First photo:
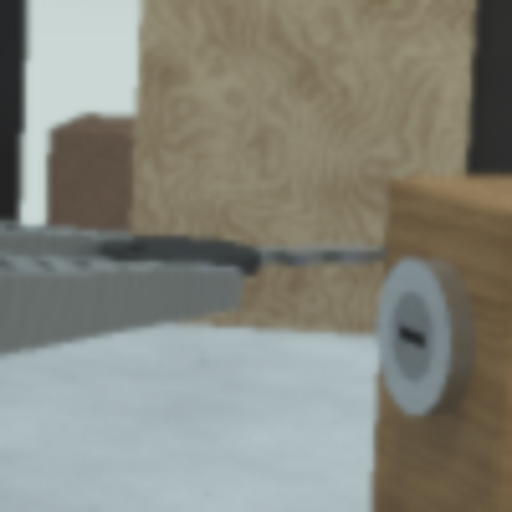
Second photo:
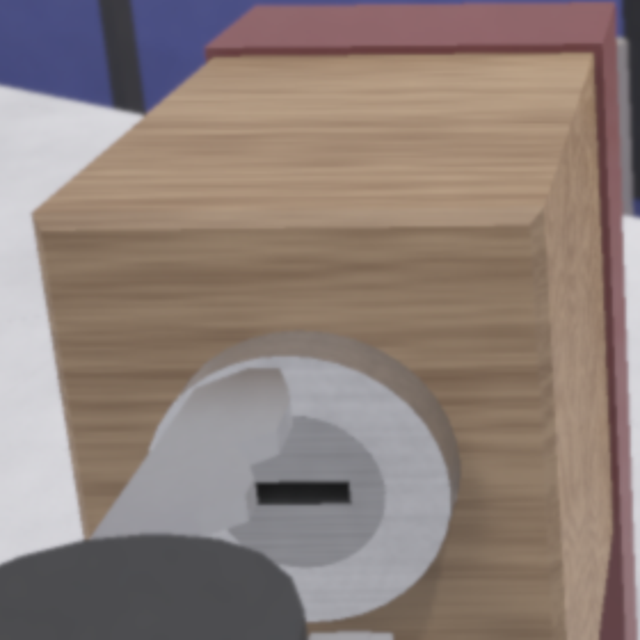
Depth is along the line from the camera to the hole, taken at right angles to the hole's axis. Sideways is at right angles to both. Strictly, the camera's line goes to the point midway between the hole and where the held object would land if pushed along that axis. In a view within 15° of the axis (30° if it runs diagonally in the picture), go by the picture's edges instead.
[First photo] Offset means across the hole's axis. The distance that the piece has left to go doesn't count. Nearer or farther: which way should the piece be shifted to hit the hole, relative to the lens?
Farther

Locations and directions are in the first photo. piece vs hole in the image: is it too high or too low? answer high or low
high
